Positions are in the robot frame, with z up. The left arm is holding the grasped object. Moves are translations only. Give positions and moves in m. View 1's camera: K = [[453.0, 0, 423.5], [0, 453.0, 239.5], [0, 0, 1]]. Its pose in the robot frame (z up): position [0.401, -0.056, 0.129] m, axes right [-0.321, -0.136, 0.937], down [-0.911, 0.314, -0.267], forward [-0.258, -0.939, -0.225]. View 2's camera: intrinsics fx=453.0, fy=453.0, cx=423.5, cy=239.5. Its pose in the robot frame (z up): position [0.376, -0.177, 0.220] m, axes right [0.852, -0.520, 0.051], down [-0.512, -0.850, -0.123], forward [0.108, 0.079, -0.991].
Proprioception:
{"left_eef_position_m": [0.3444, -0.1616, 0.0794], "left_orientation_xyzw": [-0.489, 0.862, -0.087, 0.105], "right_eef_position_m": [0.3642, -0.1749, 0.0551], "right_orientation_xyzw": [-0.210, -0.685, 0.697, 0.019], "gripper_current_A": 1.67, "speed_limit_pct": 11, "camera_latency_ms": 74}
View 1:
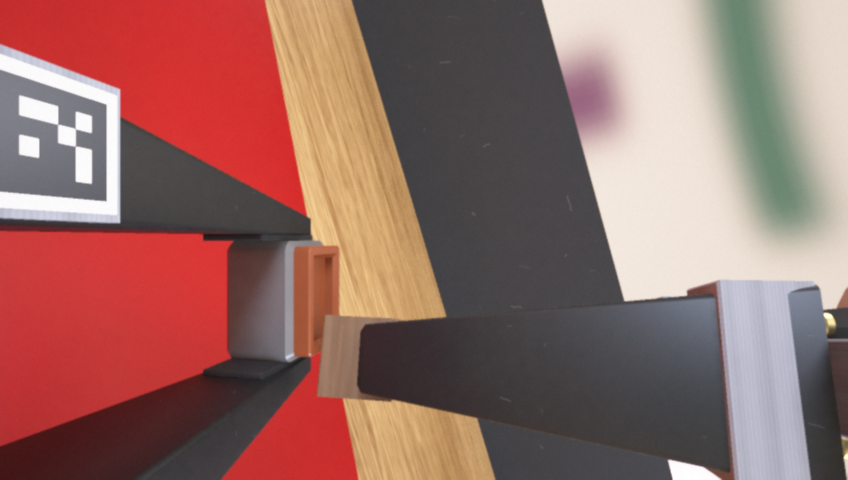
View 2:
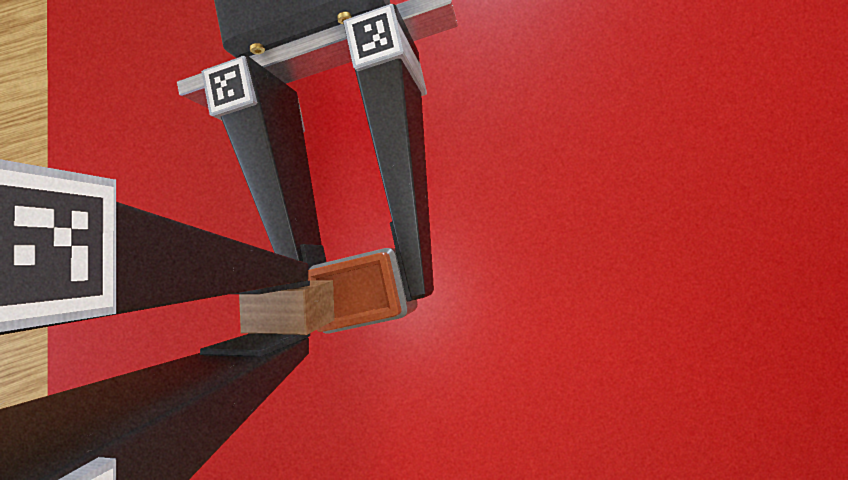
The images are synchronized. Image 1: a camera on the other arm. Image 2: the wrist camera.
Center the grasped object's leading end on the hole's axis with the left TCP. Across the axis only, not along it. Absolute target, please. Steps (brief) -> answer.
Now at [0.3444, -0.1616, 0.0794]
Move by [0.0139, -0.0059, 0.0041]
x: 0.3444 + 0.0139 = 0.3583
y: -0.1616 - 0.0059 = -0.1675
z: 0.0794 + 0.0041 = 0.0835
=> [0.3583, -0.1675, 0.0835]
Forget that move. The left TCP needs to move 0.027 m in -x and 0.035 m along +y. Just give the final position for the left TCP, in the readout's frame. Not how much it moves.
[0.3174, -0.1266, 0.0794]
